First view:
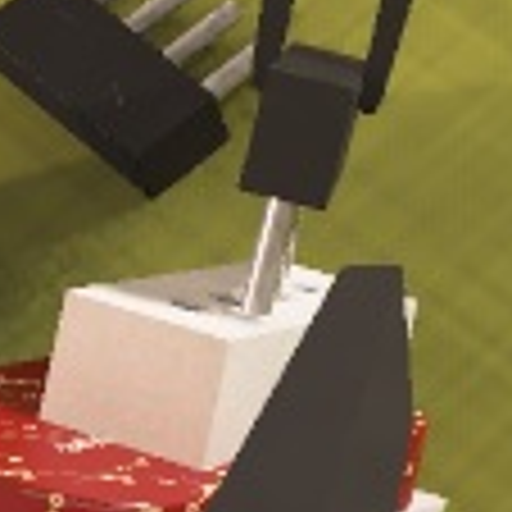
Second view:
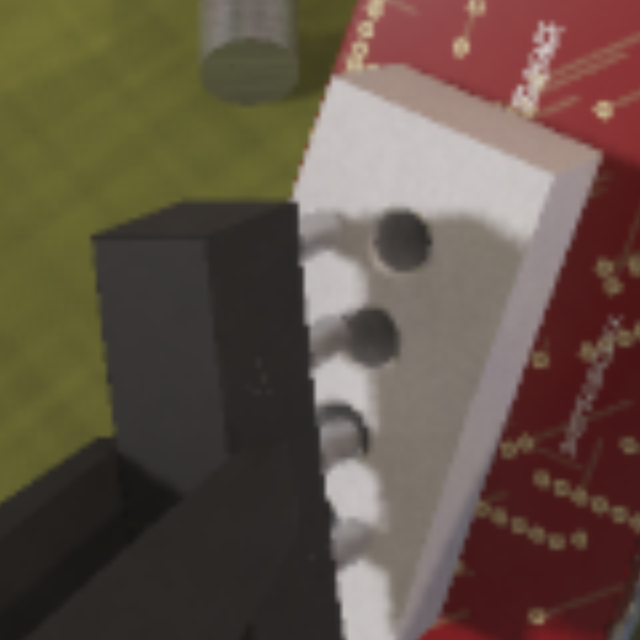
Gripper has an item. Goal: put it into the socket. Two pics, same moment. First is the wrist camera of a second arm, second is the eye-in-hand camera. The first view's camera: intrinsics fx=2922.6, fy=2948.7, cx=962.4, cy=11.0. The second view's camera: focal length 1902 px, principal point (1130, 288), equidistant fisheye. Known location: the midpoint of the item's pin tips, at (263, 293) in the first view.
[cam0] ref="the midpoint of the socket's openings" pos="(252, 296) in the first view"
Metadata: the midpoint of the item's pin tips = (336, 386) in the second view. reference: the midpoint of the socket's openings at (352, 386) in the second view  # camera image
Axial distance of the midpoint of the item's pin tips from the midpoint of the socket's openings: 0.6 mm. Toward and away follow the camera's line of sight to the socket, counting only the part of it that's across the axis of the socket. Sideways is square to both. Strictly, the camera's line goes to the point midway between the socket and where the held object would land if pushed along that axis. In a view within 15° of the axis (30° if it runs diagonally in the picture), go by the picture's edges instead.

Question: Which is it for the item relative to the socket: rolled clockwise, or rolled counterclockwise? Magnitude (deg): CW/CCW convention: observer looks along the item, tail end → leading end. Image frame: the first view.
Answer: counterclockwise, 23.8 degrees

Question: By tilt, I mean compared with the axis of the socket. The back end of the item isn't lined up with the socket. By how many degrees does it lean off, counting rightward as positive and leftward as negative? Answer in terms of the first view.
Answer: +1.7°

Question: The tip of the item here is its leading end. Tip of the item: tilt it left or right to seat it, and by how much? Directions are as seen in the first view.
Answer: Right by 1.7°

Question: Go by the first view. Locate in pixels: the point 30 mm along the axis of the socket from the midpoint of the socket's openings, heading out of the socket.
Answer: (313, 21)

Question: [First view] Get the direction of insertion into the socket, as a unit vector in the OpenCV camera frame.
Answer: [-0.23, 0.97, 0.05]

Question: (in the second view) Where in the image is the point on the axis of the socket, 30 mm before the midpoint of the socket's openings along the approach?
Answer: (171, 501)

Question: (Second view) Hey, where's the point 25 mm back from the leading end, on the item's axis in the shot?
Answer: (179, 489)

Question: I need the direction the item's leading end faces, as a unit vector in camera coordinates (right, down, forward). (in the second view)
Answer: [0.03, -0.22, 0.98]

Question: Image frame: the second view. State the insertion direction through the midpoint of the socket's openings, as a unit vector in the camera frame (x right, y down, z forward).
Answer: [0.00, -0.19, 0.98]

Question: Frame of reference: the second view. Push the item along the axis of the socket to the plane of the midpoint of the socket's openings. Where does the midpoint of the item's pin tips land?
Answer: (339, 384)

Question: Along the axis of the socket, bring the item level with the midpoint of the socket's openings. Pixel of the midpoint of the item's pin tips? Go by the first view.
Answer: (262, 298)

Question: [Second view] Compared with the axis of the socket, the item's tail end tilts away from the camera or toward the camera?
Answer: away

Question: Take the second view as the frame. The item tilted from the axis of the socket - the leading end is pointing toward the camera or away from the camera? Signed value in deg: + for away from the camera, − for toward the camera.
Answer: -2.2
